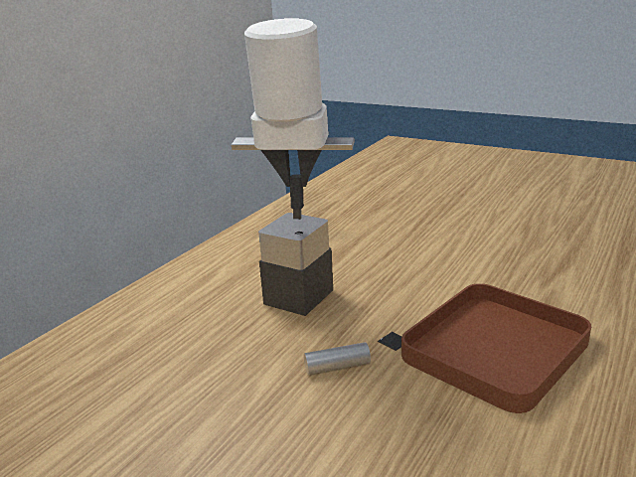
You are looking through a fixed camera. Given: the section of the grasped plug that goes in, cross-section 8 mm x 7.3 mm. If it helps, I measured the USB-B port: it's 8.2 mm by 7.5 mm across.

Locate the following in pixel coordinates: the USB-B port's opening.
(299,232)
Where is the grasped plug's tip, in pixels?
(297,218)
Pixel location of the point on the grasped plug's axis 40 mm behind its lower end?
(296,181)
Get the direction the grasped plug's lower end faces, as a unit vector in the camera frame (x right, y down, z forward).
[0.02, 0.92, 0.40]
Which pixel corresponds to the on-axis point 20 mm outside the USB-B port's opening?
(298,215)
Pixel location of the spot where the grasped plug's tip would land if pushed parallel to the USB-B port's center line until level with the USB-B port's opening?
(298,232)
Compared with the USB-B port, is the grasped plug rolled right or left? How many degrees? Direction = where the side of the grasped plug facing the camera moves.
Unclear from this view: probably between 10° right and 71° right. I'd look again from closer, or from another side.
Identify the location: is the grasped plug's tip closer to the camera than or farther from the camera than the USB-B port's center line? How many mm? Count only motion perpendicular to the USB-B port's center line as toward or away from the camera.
Can't tell exactly from this view: somewhere between 7 mm closer and 4 mm farther. A closer look or another angle would help.
